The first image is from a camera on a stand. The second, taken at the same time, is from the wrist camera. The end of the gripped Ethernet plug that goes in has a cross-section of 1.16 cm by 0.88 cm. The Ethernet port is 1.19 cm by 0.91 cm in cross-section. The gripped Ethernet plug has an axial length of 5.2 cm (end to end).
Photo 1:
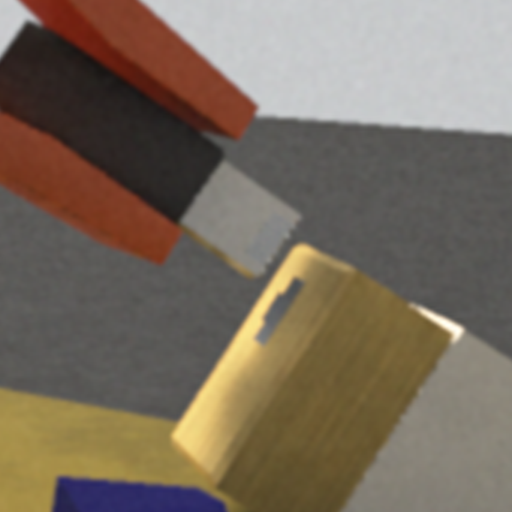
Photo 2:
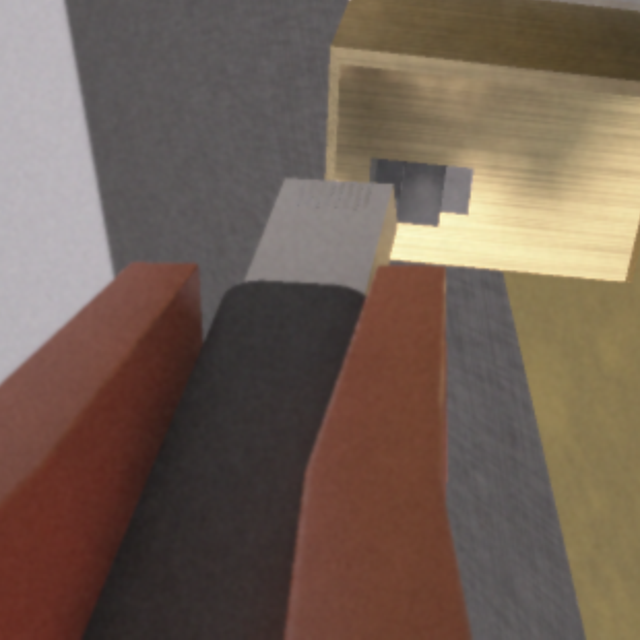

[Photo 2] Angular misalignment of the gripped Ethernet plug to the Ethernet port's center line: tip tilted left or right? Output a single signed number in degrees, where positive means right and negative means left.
+2
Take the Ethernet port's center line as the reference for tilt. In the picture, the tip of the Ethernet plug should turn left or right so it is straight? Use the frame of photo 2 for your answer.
left
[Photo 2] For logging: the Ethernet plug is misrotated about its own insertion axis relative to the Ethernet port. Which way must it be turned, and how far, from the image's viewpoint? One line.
clockwise 7 degrees
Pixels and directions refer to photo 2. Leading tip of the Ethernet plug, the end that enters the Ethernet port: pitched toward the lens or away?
Toward the lens
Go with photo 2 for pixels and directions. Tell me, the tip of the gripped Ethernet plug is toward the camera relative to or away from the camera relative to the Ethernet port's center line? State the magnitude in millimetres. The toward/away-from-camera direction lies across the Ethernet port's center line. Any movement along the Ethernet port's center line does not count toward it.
1.1 mm toward
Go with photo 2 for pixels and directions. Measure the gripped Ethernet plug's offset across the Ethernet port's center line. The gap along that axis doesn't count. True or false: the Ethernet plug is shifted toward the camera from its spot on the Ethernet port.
True
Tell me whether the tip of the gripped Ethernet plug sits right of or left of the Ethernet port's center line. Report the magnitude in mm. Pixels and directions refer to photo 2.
8.1 mm left
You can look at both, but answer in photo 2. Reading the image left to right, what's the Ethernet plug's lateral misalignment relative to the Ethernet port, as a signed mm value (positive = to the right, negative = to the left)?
-8.1 mm
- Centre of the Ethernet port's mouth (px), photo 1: (279, 310)
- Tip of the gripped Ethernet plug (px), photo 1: (276, 248)
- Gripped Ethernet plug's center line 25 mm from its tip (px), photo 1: (144, 154)
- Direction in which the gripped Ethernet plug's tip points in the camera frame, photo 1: [0.81, 0.58, -0.03]
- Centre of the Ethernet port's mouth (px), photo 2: (420, 187)
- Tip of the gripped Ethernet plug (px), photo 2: (343, 201)
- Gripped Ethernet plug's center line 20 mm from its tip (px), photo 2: (291, 365)
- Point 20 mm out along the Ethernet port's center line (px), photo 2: (398, 315)
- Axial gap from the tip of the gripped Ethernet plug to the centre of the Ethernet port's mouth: 6.4 mm
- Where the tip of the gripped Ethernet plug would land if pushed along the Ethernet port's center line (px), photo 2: (353, 165)
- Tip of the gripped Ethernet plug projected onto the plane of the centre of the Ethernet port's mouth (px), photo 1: (310, 270)
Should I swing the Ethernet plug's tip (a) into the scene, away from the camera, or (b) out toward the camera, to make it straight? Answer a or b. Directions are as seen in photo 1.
a
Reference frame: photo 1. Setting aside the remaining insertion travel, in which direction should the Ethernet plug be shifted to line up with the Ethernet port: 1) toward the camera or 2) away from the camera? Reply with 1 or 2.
2
